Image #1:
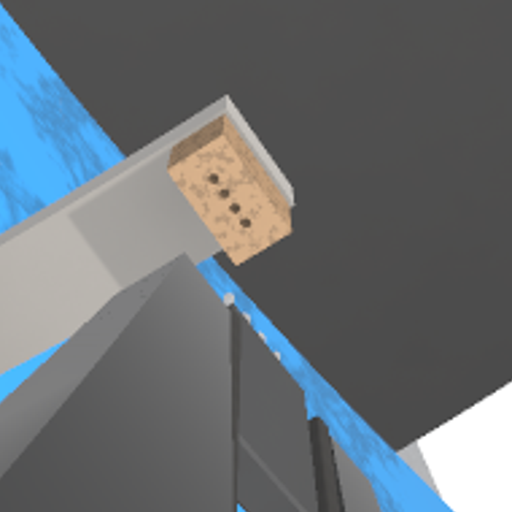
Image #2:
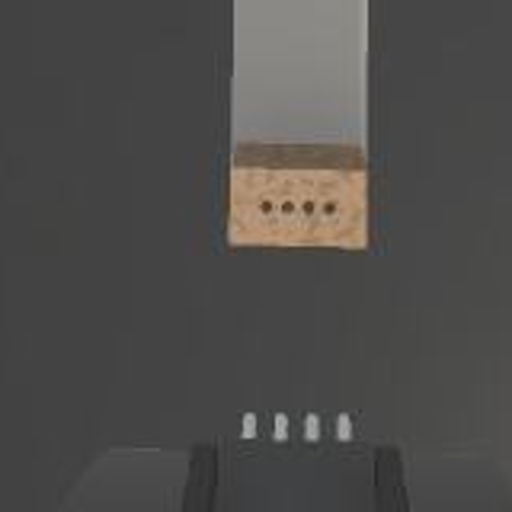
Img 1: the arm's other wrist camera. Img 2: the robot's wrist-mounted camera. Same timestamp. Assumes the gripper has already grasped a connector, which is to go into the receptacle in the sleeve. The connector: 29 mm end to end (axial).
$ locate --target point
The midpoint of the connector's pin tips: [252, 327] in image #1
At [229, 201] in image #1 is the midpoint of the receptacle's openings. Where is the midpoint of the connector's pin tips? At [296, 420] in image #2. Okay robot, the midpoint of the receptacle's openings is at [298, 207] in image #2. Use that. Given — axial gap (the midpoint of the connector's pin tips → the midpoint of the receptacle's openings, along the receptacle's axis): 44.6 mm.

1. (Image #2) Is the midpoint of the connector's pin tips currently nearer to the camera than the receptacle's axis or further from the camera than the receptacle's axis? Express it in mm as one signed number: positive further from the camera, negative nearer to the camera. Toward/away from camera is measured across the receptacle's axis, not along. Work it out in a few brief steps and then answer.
Image #2: leading end at [296, 420], receptacle at [298, 207]
Image #1: leading end at [252, 327], receptacle at [229, 201]
Let g be the gap along the axis, d the offset away from image #2's camera, and s the offset to the right in image #2
s ≈ -0.1 mm
In image #2 it looks 16.1 mm out along the axis: 0.29 g + 0.96 d = 16.1
In image #1 it looks 12.1 mm out along the axis: 0.31 g - 0.58 d - 0.75 s = 12.1
Solving: g = 44.8 mm, d = 3.2 mm
So: 3.2
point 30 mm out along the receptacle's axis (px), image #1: [224, 286]
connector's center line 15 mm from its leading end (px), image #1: [253, 401]
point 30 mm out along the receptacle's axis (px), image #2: [298, 305]
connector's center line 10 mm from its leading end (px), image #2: [296, 488]
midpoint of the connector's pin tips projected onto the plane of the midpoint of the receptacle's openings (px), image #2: [297, 236]
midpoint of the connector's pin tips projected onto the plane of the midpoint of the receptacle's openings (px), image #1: [250, 188]
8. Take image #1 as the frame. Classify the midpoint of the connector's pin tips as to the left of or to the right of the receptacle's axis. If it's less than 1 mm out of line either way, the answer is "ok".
right
